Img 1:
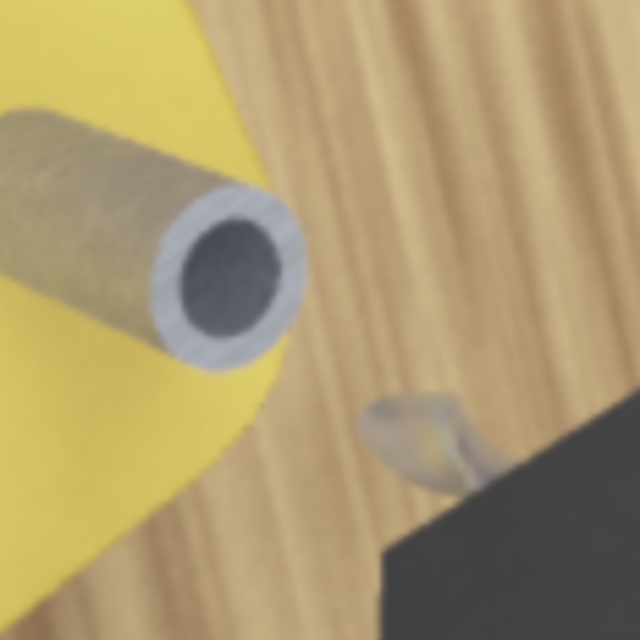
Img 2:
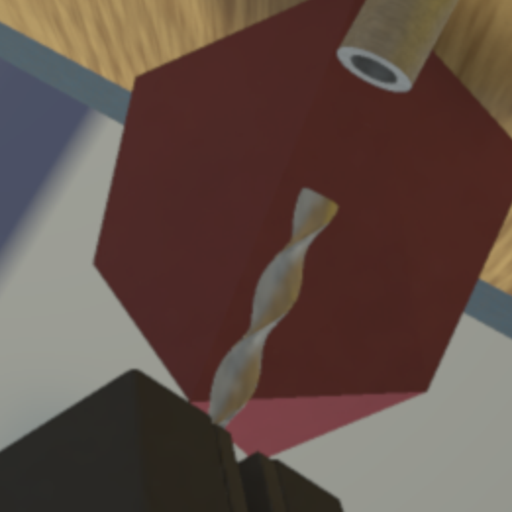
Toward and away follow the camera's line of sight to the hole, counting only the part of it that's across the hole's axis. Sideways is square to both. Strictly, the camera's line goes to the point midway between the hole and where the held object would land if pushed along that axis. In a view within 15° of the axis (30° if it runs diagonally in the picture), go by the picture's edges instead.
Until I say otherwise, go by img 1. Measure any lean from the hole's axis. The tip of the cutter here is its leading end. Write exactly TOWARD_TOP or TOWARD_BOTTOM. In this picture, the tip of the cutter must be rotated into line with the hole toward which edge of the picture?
TOWARD_BOTTOM
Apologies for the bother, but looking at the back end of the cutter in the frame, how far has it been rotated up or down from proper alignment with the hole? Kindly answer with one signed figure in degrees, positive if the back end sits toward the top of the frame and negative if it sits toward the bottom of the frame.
-3.0°
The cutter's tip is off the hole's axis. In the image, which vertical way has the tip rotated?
Up
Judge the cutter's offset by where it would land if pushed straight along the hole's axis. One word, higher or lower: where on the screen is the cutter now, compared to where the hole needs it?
lower
